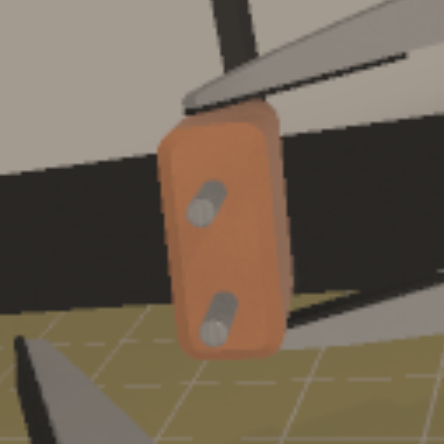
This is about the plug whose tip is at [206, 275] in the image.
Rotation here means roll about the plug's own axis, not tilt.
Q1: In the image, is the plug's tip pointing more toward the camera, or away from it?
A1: toward
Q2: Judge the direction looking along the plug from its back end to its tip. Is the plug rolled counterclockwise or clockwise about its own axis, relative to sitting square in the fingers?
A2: counterclockwise
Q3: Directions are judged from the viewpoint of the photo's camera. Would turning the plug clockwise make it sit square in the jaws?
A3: no
